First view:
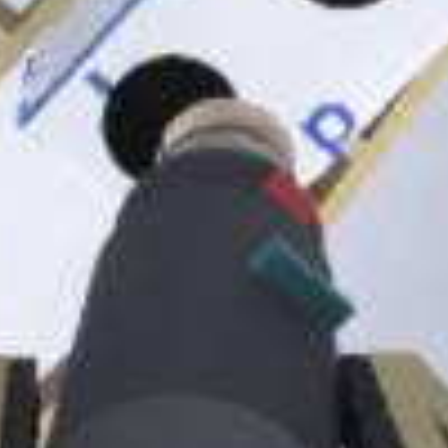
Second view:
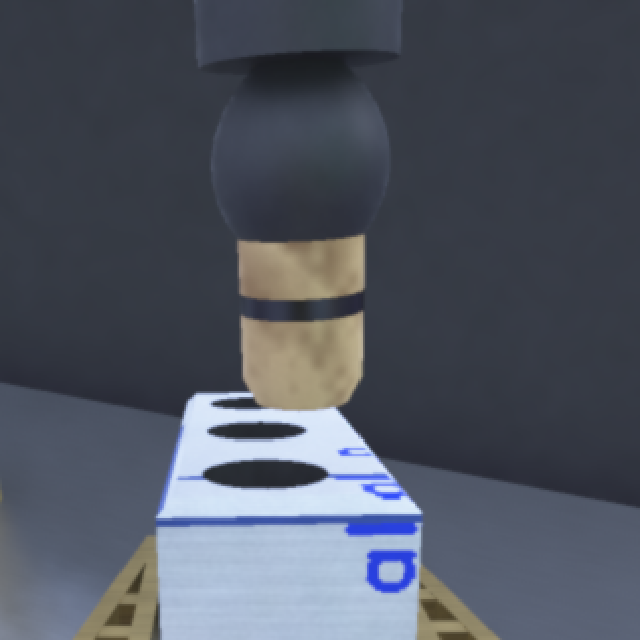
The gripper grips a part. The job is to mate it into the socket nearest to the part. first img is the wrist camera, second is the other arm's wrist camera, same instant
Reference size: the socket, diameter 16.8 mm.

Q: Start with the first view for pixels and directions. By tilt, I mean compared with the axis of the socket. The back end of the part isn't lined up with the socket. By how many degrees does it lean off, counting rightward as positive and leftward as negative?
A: -6.9°
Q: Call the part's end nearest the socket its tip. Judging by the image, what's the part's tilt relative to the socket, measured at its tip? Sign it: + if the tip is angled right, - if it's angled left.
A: 6.9°
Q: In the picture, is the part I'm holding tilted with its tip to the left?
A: No
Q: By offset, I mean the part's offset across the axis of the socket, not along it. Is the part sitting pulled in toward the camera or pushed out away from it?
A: Pushed out away from the camera, 2 mm.
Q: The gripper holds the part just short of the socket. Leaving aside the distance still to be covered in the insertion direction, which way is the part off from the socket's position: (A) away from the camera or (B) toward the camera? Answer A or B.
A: A
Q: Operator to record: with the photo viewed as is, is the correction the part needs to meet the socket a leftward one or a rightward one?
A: Leftward
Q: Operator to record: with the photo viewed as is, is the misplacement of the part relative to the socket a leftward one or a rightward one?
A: Rightward
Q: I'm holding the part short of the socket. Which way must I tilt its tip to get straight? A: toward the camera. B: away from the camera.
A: B
